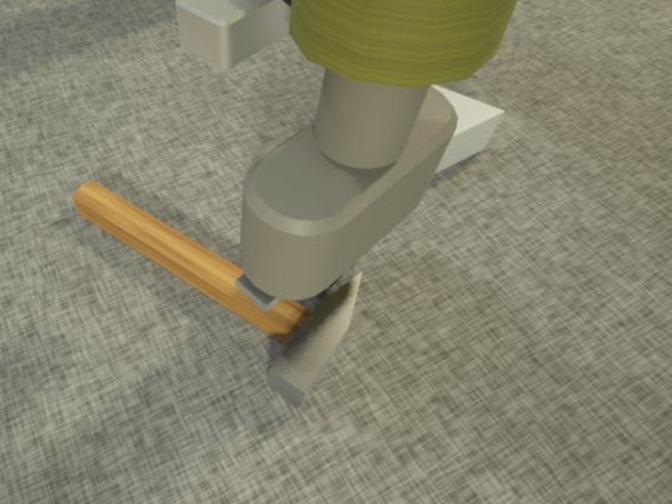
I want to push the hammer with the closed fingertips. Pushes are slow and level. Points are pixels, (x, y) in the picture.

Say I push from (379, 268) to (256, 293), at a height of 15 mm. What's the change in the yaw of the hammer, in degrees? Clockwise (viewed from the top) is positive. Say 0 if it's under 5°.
-51
